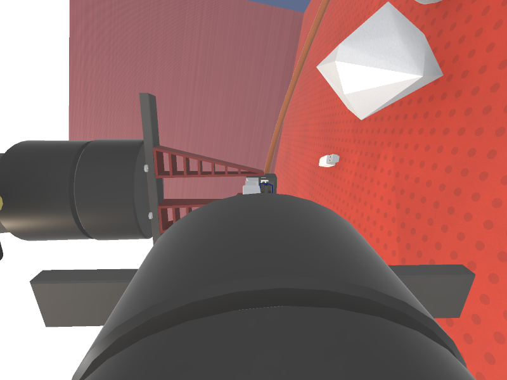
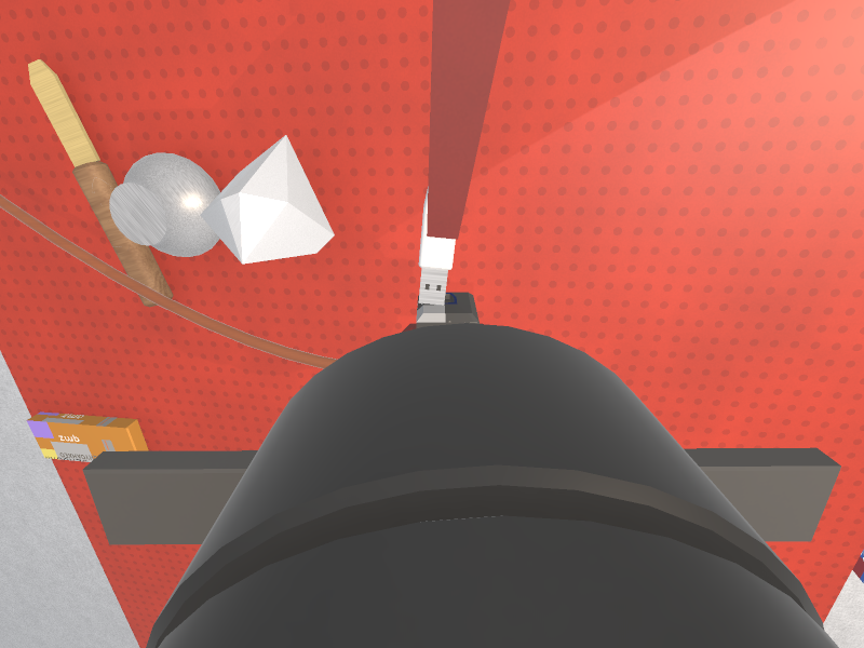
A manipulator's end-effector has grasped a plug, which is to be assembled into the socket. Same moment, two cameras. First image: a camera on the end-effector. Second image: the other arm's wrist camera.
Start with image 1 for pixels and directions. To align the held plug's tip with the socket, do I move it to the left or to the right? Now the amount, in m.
right, 0.0111 m
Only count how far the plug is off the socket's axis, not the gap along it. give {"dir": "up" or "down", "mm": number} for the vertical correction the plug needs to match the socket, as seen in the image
{"dir": "down", "mm": 3.7}
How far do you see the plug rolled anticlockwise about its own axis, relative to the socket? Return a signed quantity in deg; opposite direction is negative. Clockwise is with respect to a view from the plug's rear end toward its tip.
0
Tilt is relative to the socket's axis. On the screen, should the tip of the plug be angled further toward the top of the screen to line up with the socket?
No
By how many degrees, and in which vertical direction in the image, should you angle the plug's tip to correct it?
6° down
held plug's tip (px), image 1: (250, 186)
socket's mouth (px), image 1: (266, 190)
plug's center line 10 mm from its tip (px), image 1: (251, 191)
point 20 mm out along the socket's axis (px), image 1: (267, 197)
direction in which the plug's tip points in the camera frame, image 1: [-0.04, -0.34, 0.94]
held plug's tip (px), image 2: (431, 300)
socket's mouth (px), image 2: (441, 298)
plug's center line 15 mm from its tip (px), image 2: (436, 254)
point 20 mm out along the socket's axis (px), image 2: (441, 241)
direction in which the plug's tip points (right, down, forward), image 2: [-0.10, 0.91, 0.41]
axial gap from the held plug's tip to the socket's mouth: 0.0040 m
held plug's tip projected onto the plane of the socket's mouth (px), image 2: (431, 311)
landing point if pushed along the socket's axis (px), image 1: (250, 184)
